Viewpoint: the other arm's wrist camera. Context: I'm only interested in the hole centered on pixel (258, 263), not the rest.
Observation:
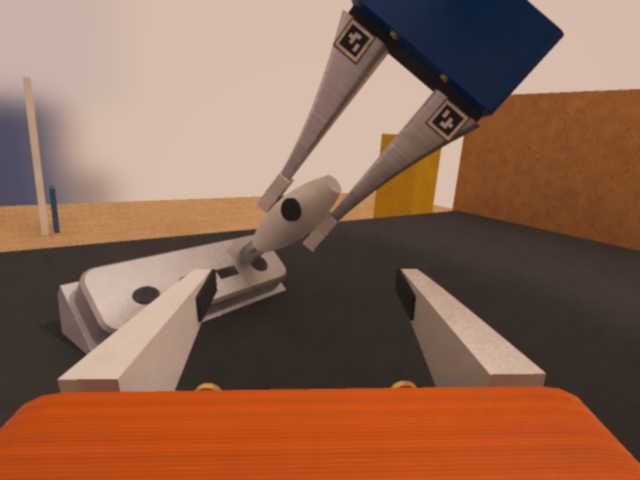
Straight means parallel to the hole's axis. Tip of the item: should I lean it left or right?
Right.
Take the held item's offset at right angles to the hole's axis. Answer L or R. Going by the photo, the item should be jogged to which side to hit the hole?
R
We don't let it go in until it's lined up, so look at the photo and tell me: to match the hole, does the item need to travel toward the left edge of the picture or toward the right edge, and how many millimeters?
Toward the right edge, 10.2 mm
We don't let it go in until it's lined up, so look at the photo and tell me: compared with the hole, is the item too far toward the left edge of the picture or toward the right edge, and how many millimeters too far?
Toward the left edge, 10.2 mm
